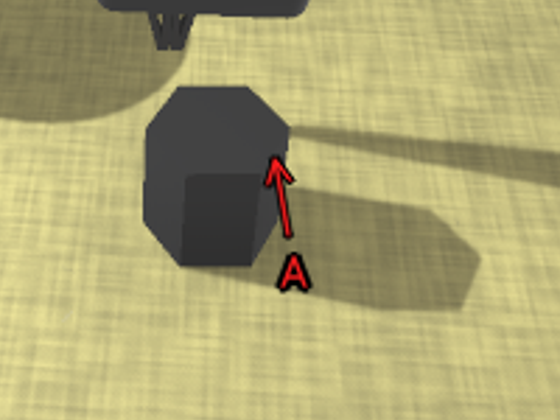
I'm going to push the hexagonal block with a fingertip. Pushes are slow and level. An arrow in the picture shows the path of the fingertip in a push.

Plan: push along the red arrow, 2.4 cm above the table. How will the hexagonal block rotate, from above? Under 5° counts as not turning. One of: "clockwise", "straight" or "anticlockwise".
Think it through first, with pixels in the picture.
The push goes from (288, 235) to (275, 160).
In the picture, it goes mostly up.
The center of mass is at (214, 175). Projected to the push's height, it's at (215, 156).
The push's line passes right of the center of mass.
Pushing up, right of the center of mass, turns it counterclockwise.
Answer: anticlockwise
